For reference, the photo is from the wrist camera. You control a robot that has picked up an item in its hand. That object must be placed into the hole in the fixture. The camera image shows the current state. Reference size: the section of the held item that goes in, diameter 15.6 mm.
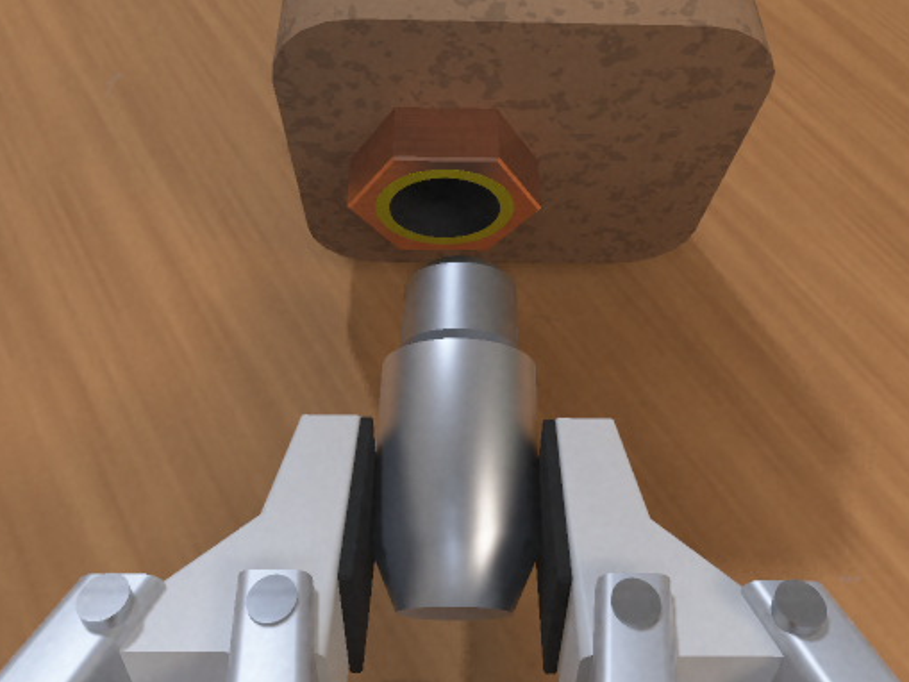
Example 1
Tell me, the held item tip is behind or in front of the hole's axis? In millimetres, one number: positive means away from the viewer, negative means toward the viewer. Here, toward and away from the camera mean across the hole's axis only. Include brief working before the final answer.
Leading end at [460, 274], hole at [444, 209]
Gap along the axis ≈ 8.5 mm
Pushed straight in, it lands at [460, 223]
Its miss has a component of 13.9 px away from the viewer
Scale that way ≈ 3.69 px/mm
Offset = 13.9 / 3.69 = 3.8 mm
=> 3.8
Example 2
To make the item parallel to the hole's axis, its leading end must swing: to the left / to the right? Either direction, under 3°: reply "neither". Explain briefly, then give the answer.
Leading end at [460, 274]
30 mm back along its center line: [456, 496]
If it were straight, that would be at [463, 496]
The difference has a component of 6.7 px to the left
At about 8.35 px/mm, that's 6.7 / 8.35 = 0.8 mm
Its rear end leans asin(0.8 / 30) = 2° that way, so its leading end points to the right
=> neither
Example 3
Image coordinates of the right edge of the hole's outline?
[500, 209]
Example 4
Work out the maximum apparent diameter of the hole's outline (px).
111
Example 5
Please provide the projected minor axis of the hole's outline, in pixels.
60
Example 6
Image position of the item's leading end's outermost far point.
[460, 292]
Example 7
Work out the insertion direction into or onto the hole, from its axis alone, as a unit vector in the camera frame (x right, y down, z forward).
[-0.02, -0.83, 0.55]
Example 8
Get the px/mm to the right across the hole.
7.0
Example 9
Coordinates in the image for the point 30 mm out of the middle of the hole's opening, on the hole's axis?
[444, 417]
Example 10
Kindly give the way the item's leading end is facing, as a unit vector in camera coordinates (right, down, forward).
[0.01, -0.83, 0.55]
